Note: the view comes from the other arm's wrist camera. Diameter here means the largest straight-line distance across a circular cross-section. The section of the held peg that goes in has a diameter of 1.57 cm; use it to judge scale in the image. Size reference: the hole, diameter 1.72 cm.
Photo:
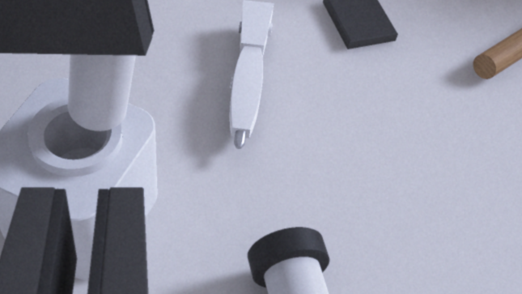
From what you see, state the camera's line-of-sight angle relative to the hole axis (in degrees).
41
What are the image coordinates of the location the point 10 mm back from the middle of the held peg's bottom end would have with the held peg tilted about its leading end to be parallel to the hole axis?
(93, 82)
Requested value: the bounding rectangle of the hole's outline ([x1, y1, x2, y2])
[42, 107, 106, 156]
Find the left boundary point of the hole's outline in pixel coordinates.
(42, 136)
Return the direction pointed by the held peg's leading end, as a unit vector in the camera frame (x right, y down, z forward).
[-0.17, 0.48, 0.86]
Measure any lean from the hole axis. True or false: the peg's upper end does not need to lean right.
true
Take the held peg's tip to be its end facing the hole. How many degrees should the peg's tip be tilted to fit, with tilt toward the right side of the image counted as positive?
9°
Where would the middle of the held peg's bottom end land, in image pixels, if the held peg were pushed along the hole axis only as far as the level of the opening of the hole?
(98, 118)
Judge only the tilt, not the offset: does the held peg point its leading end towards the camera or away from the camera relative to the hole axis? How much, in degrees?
4 degrees away
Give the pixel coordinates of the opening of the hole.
(74, 131)
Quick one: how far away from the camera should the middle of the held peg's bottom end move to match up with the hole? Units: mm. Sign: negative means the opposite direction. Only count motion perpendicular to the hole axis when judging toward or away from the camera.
-3.3
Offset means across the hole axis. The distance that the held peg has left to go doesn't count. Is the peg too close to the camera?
No.
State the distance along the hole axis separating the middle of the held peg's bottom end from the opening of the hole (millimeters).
3.6
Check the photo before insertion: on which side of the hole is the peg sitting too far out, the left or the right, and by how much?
The right, 6.9 mm
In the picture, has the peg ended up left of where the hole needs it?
No
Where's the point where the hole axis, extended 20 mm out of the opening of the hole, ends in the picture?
(64, 78)
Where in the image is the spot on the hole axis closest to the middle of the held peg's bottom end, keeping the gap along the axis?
(72, 122)
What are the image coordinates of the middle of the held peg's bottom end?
(97, 109)
